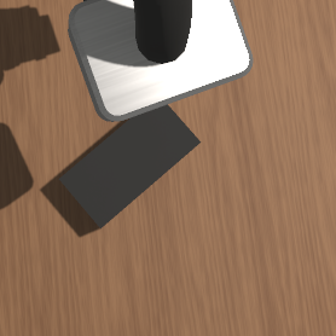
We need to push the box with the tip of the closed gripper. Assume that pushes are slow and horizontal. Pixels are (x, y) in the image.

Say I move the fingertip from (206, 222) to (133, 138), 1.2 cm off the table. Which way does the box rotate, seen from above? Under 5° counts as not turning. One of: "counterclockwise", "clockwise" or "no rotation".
counterclockwise
